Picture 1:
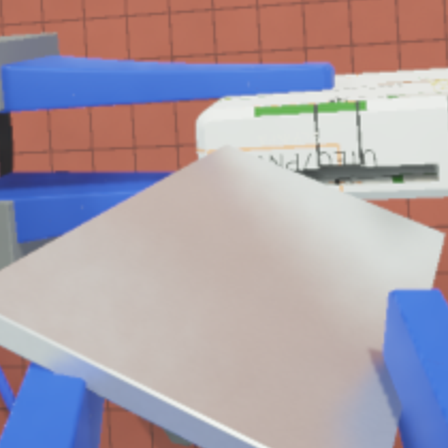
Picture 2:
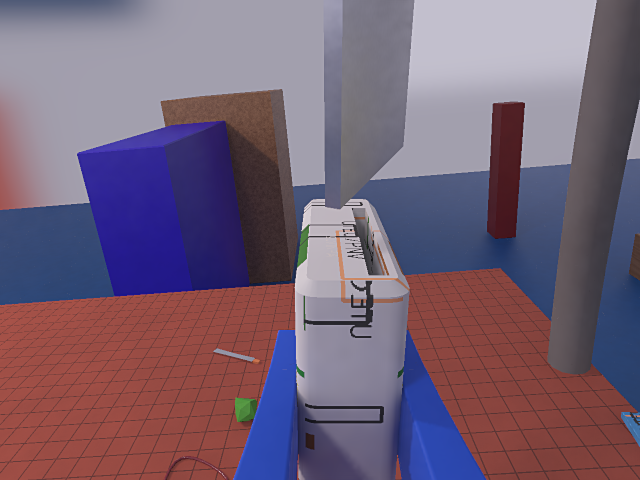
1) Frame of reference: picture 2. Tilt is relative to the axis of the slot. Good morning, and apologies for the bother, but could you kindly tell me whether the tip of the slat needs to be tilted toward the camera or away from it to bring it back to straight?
Toward

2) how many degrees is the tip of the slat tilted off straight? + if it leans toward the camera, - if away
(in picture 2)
-7.7°

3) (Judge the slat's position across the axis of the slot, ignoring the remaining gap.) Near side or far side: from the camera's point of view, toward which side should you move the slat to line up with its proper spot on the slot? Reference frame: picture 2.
Near side

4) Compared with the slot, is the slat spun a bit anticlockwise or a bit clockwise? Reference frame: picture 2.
clockwise

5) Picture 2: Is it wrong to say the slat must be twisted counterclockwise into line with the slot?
No

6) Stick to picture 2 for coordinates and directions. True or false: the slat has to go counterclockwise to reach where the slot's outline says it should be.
True.

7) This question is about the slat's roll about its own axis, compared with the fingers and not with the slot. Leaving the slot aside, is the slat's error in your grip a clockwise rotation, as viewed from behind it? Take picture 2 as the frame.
Yes
